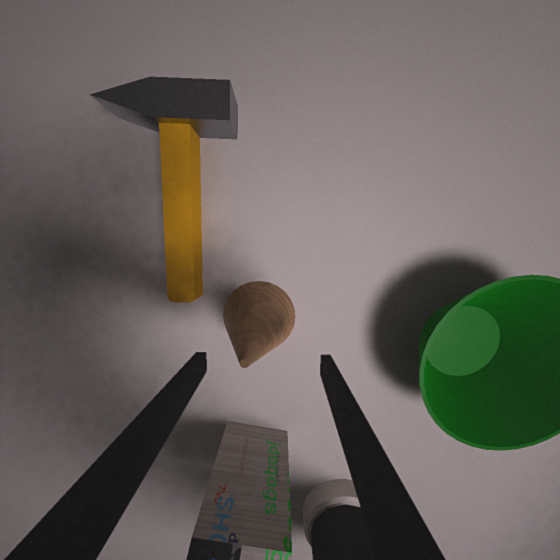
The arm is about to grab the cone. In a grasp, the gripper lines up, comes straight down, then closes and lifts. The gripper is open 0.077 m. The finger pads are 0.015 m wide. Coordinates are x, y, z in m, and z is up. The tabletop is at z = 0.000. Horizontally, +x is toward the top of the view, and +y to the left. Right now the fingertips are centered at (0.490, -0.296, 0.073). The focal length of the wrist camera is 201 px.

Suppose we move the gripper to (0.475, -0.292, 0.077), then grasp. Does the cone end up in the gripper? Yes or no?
No

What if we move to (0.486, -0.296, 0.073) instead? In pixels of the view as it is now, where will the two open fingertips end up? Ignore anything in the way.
(207, 367) and (320, 369)

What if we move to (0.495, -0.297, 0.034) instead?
(224, 331) and (313, 333)

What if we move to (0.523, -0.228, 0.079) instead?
(91, 316) and (215, 319)
